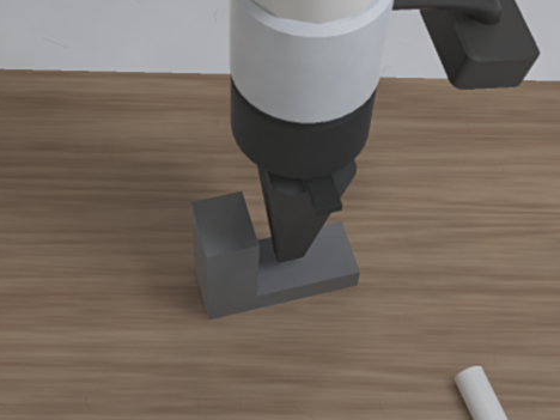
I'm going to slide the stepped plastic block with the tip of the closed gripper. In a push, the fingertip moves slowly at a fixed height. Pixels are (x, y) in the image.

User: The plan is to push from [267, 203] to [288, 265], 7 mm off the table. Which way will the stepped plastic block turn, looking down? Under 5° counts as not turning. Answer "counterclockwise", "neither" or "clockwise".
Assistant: clockwise

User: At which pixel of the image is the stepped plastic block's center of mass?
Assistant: [250, 259]
